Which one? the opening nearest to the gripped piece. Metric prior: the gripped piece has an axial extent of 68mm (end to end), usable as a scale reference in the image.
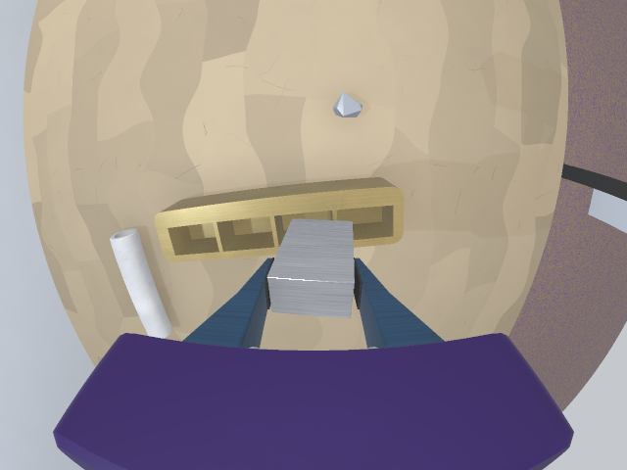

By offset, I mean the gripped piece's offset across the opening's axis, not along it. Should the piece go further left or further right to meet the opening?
left
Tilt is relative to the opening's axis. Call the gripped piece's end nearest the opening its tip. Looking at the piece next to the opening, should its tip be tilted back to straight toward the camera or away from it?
Its tip should be tilted back away from the camera.
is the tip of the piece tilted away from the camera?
no
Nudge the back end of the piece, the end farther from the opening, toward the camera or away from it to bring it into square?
Toward the camera
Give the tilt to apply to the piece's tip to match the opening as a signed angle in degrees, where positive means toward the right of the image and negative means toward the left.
-6°
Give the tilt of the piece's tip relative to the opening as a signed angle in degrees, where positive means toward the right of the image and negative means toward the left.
+6°
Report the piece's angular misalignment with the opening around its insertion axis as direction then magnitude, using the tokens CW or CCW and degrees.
CW 6
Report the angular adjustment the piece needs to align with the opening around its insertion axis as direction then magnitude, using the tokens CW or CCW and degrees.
CCW 6
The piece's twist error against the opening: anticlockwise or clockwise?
The twist error is clockwise.
